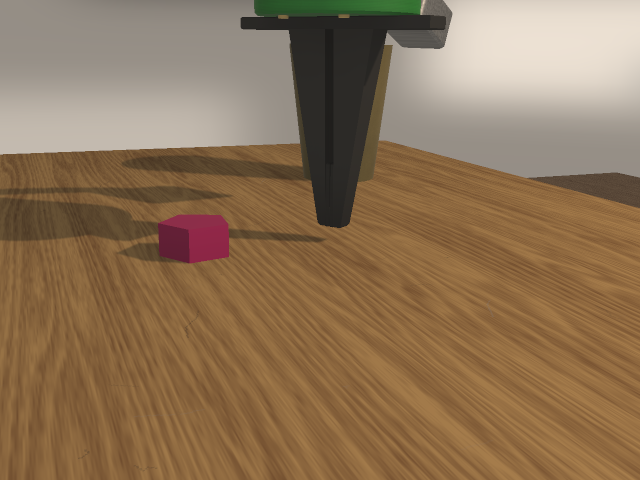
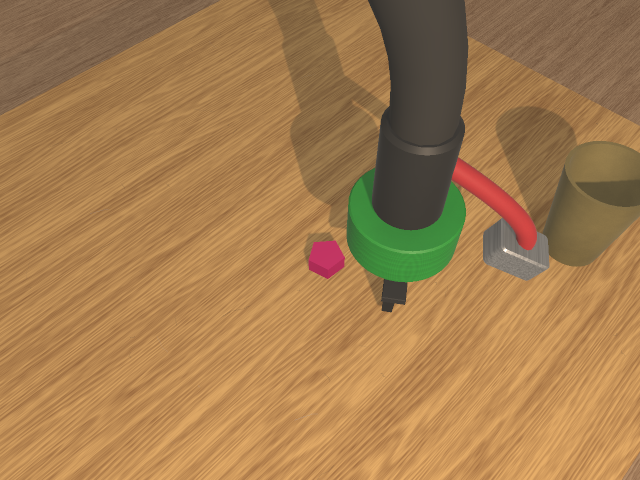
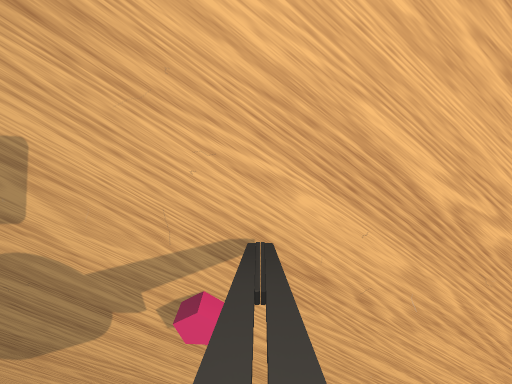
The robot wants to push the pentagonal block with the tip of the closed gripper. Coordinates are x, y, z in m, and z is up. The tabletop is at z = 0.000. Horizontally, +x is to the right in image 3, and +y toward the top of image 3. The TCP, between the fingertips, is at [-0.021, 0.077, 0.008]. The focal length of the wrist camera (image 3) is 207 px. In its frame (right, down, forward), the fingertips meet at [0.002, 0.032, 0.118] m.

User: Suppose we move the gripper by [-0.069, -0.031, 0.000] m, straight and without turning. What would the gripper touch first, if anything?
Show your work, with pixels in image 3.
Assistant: Path of the gripper's tip: [260, 247] to [150, 285]
Height above the table: 0.008 m to 0.008 m
Nothing is in the way.
Answer: Nothing

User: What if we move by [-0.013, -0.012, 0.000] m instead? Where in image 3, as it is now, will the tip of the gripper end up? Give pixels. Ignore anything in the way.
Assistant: [238, 263]

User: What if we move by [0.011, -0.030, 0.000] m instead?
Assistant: [278, 286]

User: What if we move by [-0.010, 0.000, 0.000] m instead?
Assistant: [242, 247]
